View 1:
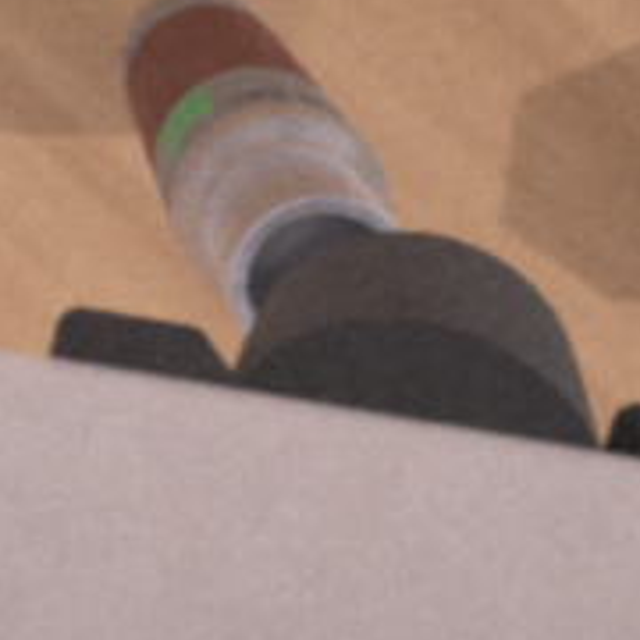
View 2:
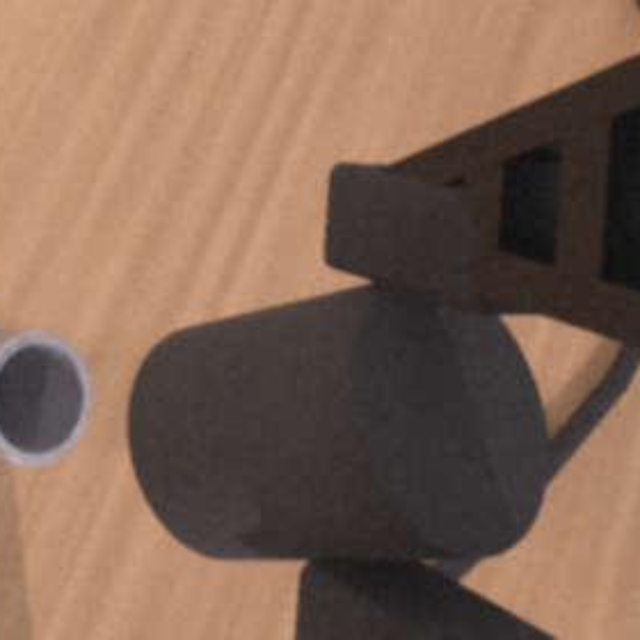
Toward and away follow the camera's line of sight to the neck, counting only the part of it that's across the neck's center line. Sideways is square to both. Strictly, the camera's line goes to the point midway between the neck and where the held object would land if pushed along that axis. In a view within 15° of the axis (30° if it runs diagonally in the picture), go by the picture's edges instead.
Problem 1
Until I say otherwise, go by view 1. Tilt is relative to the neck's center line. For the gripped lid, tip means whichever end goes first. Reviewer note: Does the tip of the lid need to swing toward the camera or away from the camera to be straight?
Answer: The tip needs to swing 11° toward the camera.
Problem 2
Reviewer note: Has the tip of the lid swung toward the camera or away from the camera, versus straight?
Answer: The tip has swung 11° away from the camera.
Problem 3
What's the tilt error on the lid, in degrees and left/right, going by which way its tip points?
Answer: 8° right
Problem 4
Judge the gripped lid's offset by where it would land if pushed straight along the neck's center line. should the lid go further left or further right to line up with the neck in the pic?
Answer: further left
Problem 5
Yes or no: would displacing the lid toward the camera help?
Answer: No
